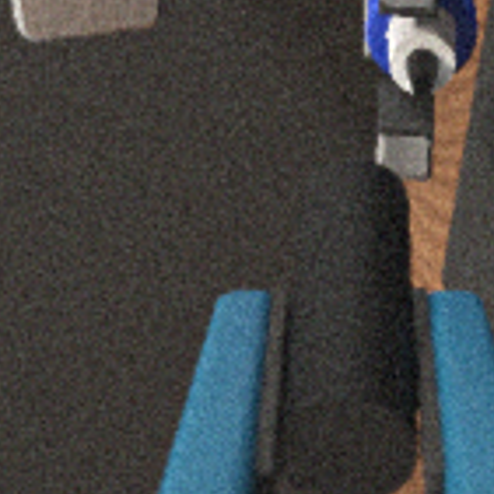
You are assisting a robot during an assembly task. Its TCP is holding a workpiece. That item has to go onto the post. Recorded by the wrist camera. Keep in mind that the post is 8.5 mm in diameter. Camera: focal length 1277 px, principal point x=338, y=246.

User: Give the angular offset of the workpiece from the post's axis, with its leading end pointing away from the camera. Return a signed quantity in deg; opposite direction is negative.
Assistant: -1.5

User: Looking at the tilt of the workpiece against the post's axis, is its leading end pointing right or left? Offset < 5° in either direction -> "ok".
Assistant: ok

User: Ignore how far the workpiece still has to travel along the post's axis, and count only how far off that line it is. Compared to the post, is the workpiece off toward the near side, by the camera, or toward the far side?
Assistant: Toward the far side, 14.2 mm.

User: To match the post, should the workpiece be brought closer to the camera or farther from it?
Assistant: Closer

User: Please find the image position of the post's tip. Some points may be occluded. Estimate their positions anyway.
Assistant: x=422, y=86

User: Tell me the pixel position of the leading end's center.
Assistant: x=355, y=204

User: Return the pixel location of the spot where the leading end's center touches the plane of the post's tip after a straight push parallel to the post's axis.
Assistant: x=356, y=193

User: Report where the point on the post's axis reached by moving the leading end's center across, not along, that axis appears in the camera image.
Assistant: x=422, y=96

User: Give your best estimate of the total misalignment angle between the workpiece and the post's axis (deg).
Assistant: 1.9°
